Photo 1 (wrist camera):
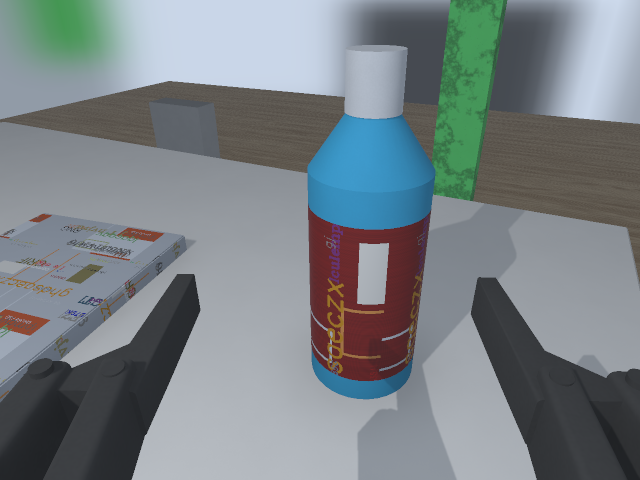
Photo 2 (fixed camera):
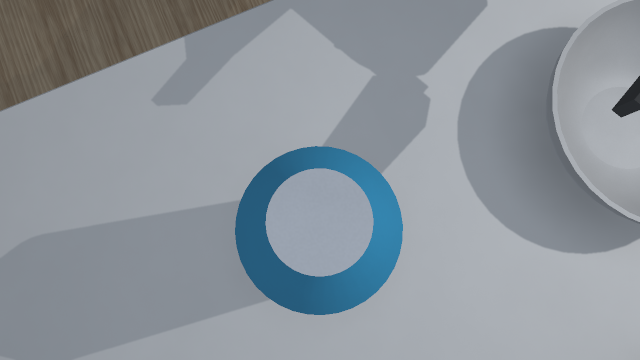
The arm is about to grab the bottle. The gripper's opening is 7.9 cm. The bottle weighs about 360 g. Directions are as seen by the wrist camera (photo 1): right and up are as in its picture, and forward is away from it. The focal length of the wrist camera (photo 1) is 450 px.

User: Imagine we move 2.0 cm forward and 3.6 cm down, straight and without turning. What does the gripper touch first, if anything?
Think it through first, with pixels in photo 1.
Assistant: Path of the gripper's tip: (334, 294) to (333, 396)
Height above the table: 13.6 cm to 9.5 cm
Nothing is in the way.
Answer: Nothing

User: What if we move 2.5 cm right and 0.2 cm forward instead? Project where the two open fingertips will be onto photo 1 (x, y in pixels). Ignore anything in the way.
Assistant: (284, 292) and (557, 295)

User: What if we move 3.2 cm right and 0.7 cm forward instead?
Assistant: (309, 290) and (573, 293)

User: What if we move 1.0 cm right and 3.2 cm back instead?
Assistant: (203, 310) and (571, 315)

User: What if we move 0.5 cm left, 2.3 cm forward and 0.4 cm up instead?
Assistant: (201, 274) and (435, 277)
